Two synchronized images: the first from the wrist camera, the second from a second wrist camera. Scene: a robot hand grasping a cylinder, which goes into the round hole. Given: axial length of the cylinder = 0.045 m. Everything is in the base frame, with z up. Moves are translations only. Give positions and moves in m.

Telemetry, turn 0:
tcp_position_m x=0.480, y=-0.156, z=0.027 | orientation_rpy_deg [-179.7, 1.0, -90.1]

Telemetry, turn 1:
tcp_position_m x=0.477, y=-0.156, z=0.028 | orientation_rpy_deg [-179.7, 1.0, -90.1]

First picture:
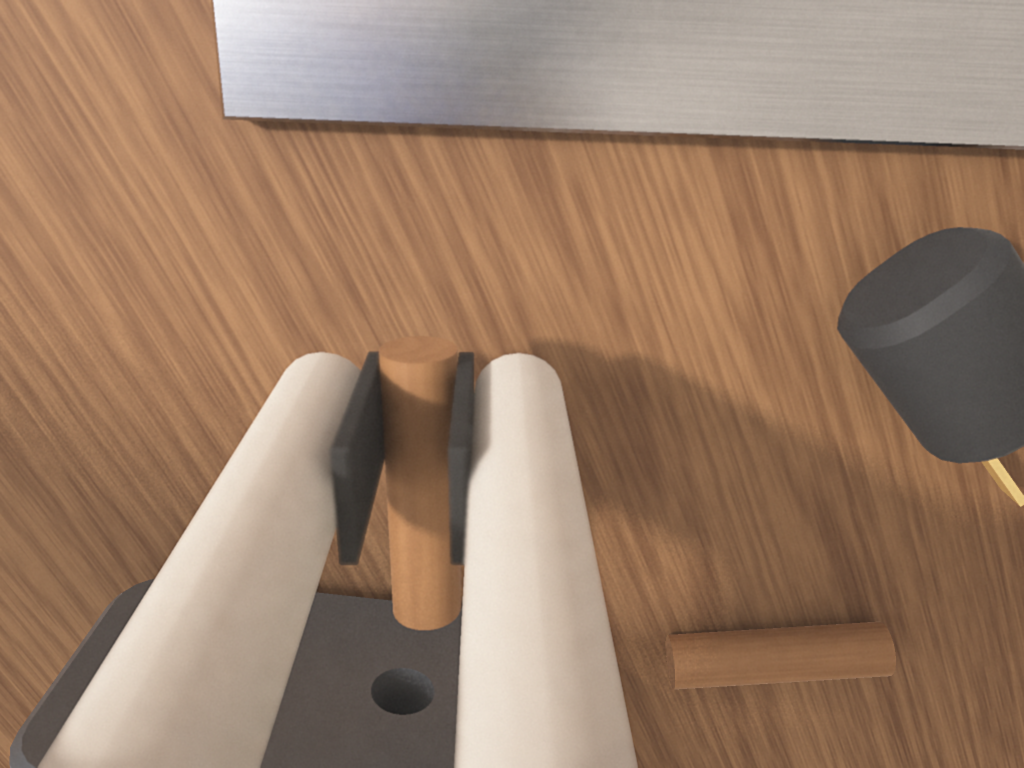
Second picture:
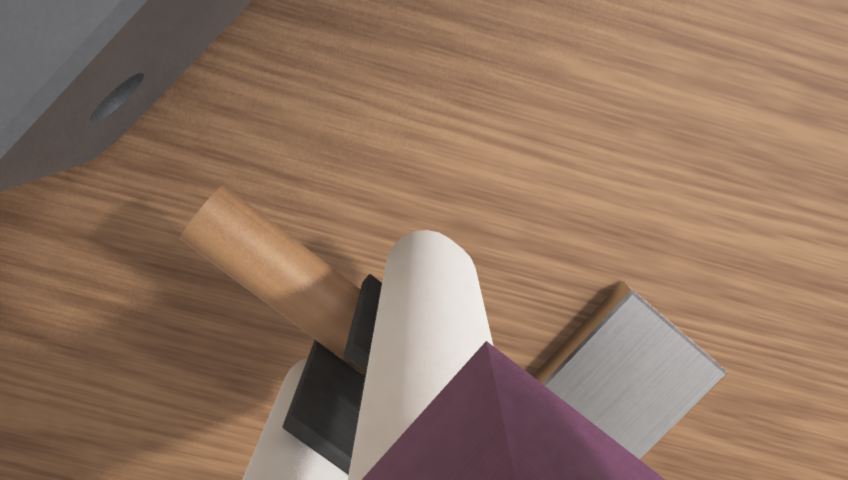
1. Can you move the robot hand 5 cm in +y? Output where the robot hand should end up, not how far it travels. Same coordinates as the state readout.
x=0.477, y=-0.106, z=0.028
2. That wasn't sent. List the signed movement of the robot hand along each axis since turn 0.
x=-0.003, y=0.000, z=0.001
